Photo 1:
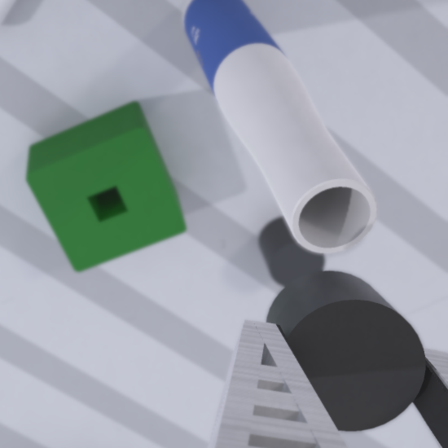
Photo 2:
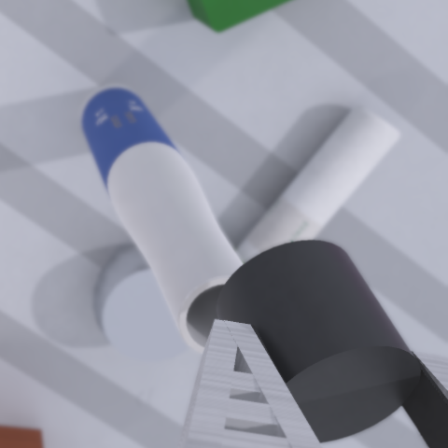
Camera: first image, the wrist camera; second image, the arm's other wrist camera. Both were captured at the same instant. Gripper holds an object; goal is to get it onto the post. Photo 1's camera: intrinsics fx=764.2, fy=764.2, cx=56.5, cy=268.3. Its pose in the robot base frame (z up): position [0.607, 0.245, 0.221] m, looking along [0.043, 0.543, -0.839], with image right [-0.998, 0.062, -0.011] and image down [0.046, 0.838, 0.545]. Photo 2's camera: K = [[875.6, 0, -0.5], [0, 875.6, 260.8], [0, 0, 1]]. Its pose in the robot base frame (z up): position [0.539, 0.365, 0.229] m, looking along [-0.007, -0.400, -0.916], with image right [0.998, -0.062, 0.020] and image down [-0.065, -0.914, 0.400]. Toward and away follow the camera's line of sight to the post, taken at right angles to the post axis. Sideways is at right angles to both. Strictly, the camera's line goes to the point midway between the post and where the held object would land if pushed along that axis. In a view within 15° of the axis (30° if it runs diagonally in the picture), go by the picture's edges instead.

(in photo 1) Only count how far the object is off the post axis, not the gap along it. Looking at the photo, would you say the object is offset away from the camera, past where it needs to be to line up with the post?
Yes
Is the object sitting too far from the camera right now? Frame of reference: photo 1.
Yes
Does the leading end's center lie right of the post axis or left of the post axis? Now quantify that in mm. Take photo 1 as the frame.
8 mm left
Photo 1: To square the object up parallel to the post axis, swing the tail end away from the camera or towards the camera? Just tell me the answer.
Away
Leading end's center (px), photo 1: (326,327)
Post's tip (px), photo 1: (334,218)
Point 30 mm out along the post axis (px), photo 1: (406,338)
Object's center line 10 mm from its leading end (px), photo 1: (340,349)
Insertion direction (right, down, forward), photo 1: [0.01, -0.54, 0.84]
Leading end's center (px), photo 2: (283,289)
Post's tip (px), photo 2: (223,317)
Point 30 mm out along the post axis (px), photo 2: (290,439)
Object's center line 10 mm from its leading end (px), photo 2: (316,350)
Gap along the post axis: 14 mm
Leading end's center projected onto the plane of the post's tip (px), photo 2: (252,247)
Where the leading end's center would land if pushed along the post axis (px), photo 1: (302,276)
